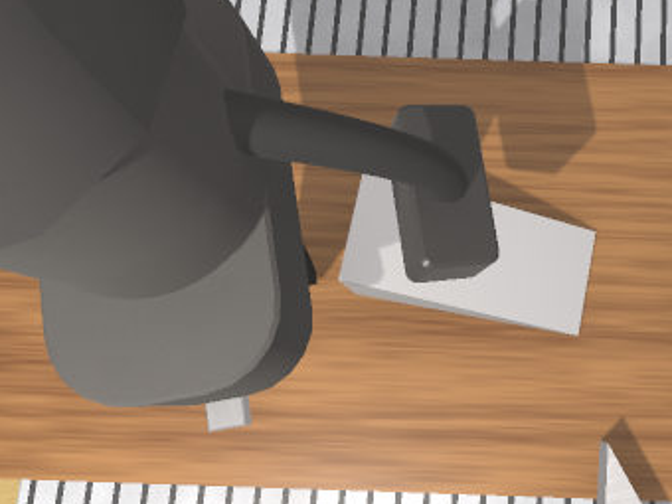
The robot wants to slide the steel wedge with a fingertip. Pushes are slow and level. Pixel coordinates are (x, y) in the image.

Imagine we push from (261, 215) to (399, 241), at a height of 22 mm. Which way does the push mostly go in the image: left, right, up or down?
right

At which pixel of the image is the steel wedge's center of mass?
(443, 251)

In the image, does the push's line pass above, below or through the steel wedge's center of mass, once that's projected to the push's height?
Through it

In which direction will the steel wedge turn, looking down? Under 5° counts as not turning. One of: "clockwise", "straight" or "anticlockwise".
straight
